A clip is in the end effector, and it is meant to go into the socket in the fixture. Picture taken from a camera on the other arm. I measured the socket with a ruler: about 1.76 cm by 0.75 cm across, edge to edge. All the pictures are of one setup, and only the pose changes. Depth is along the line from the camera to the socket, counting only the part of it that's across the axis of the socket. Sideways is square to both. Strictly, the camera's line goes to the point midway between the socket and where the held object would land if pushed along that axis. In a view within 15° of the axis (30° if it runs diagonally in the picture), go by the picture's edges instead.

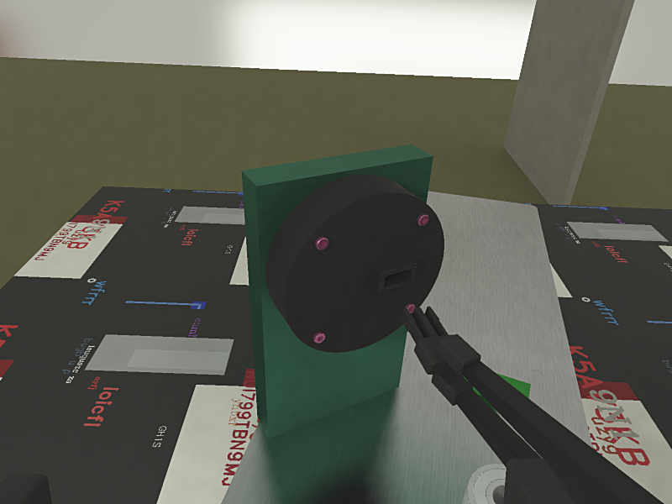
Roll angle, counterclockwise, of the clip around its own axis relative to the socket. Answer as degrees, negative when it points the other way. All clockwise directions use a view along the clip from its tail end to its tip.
-5

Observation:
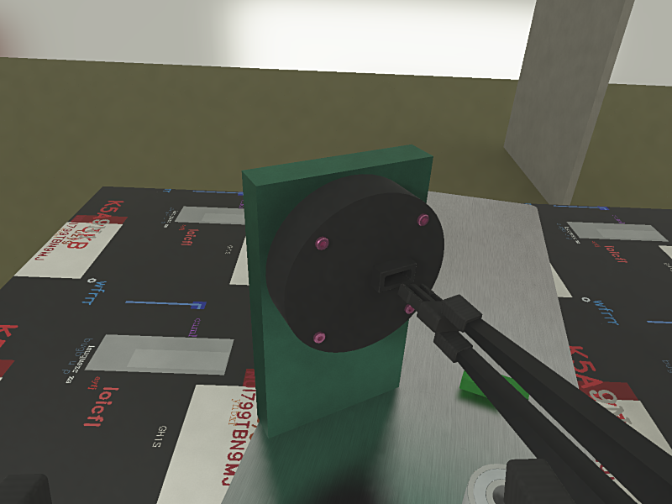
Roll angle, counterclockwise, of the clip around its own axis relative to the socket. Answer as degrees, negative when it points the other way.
-15

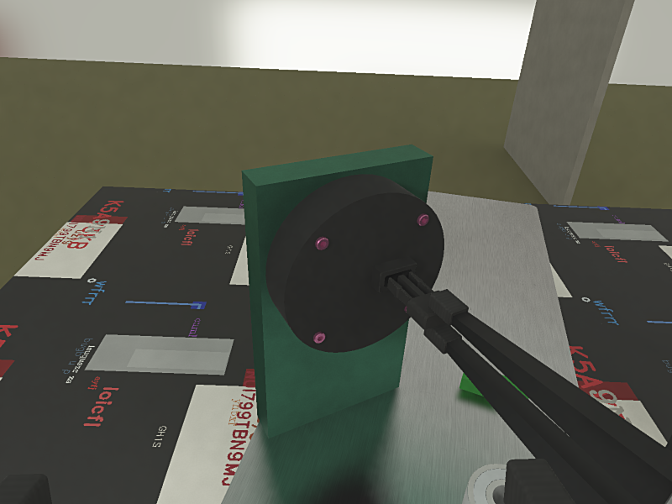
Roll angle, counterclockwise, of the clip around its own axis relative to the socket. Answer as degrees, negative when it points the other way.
0

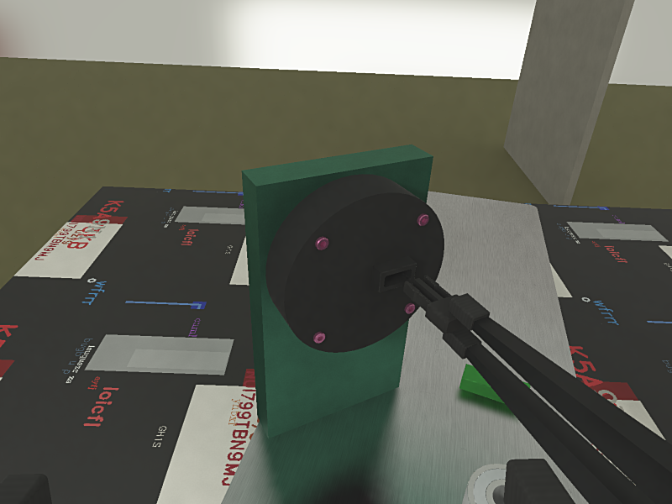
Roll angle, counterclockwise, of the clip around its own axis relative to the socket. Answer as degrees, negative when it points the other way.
-2

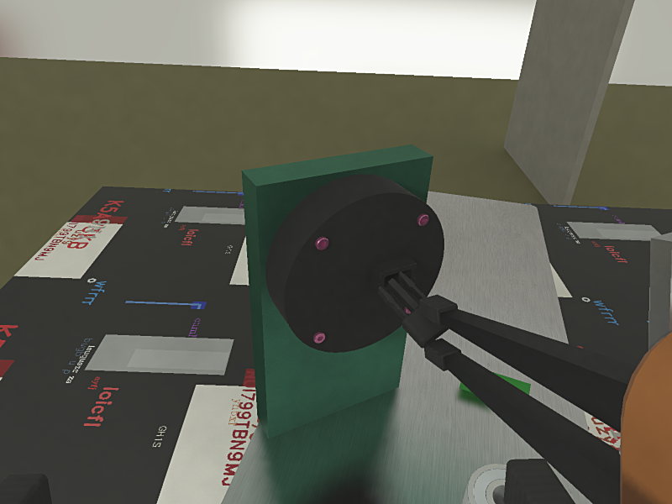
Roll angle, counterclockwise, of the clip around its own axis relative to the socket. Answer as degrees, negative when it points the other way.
20

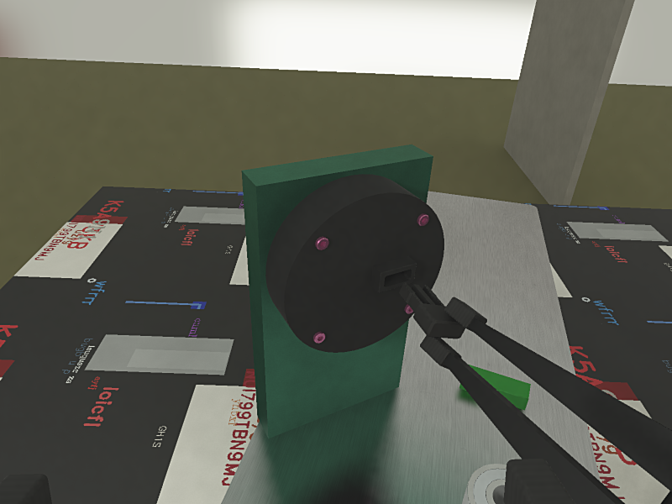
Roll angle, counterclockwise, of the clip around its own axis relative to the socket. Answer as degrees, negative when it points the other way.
-18

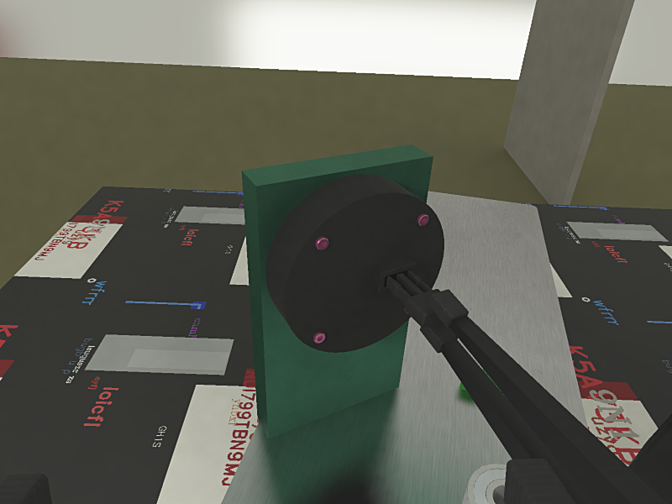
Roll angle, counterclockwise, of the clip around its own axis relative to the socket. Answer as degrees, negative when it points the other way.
0
